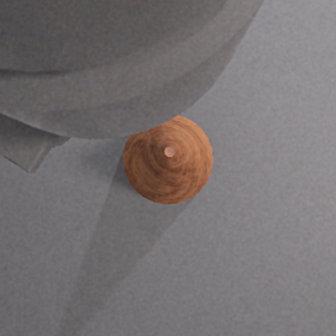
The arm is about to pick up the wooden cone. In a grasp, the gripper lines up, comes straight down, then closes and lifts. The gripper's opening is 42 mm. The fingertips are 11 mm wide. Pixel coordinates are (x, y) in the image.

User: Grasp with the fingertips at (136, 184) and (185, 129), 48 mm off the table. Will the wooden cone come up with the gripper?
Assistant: Yes
